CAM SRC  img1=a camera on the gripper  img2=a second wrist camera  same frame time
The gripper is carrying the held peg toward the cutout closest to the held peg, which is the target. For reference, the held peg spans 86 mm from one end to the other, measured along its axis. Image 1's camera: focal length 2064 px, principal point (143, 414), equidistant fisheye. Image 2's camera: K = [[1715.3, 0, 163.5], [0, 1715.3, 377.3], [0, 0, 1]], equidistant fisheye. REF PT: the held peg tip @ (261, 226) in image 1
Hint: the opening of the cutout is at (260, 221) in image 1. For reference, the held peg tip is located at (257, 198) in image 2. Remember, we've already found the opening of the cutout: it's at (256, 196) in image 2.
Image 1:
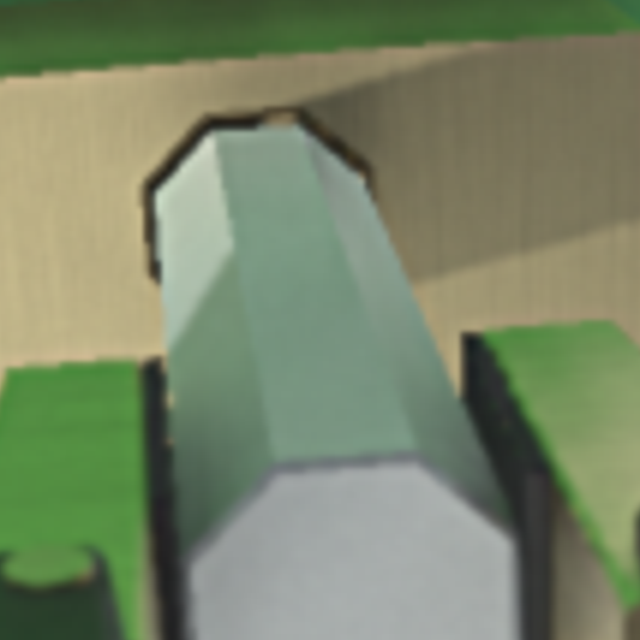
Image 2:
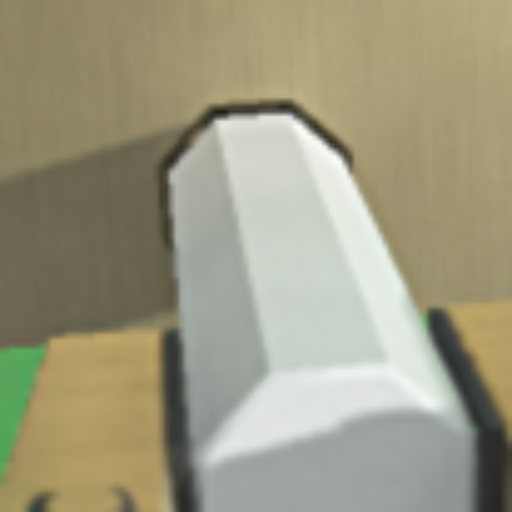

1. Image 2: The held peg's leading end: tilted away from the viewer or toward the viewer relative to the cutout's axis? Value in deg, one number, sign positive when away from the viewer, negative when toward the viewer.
0
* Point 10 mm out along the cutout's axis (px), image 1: (267, 249)
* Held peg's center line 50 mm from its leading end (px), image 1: (304, 403)
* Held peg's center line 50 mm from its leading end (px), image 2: (294, 337)
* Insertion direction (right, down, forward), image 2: [-0.01, -0.36, 0.93]
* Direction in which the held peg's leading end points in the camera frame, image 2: [-0.02, -0.35, 0.94]
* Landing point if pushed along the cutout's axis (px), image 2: (256, 195)
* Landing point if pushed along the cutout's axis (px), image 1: (260, 222)
